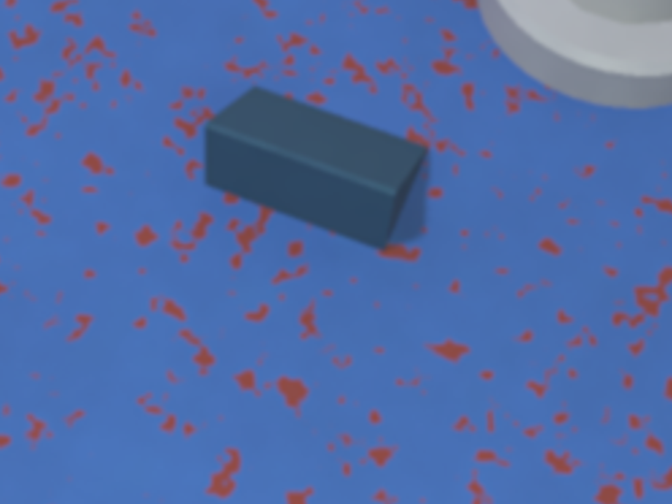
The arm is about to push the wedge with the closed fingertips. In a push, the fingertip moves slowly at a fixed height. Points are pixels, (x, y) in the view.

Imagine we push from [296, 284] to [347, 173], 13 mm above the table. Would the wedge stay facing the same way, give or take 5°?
No.
